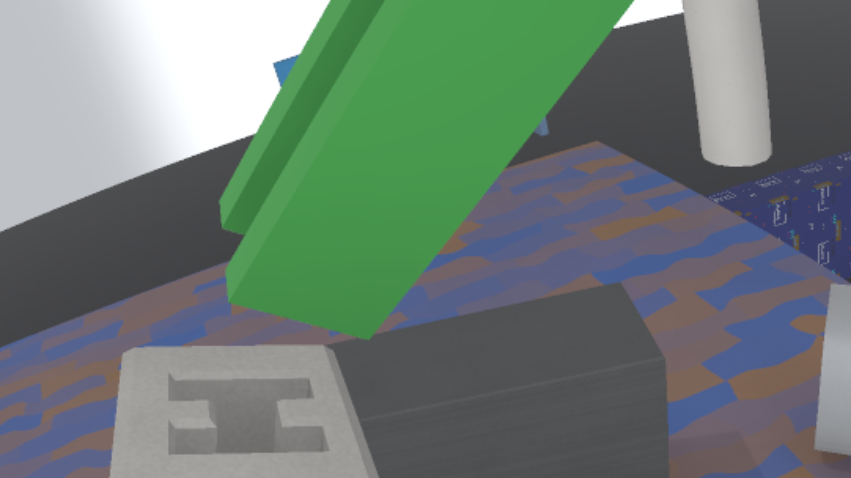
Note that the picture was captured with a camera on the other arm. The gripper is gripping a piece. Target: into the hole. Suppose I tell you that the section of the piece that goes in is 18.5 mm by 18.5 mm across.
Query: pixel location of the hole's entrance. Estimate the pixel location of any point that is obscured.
(247, 408)
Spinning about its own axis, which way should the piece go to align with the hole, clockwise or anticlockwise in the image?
It should go clockwise.
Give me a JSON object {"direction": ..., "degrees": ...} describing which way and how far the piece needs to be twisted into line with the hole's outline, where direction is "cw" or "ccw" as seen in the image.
{"direction": "cw", "degrees": 5}
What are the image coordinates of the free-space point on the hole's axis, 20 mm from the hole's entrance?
(252, 269)
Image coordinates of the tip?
(290, 270)
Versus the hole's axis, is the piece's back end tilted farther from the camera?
No
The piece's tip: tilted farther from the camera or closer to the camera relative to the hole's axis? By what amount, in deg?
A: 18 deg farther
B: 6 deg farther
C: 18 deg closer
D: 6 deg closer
A
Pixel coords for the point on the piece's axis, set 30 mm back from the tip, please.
(416, 78)
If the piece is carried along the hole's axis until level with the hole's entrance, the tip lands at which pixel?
(282, 408)
